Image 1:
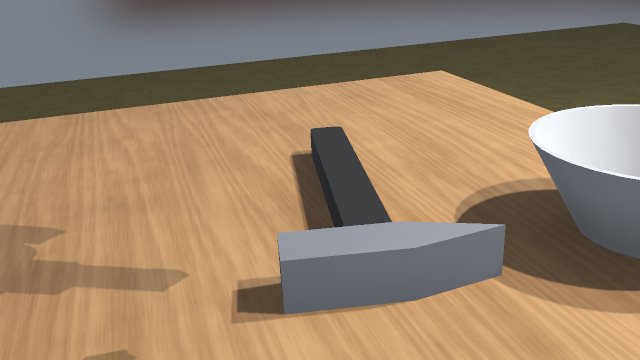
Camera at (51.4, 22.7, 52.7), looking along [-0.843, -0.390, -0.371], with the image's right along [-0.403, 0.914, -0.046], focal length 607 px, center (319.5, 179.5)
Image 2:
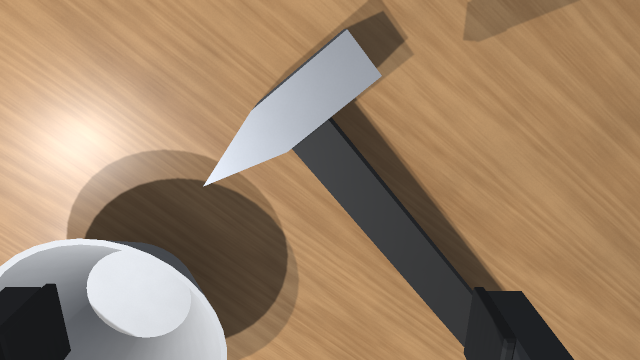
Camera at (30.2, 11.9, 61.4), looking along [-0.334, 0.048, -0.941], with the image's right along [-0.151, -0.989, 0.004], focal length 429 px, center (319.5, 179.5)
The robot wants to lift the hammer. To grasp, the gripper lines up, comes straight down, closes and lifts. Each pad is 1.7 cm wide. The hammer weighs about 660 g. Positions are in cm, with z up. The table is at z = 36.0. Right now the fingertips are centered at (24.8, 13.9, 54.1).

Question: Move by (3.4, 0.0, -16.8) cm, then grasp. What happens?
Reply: A finger hits the hammer on the way in.

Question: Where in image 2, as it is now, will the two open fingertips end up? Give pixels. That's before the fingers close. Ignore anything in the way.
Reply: (214, 70) and (365, 72)

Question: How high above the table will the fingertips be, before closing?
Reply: 1.3 cm
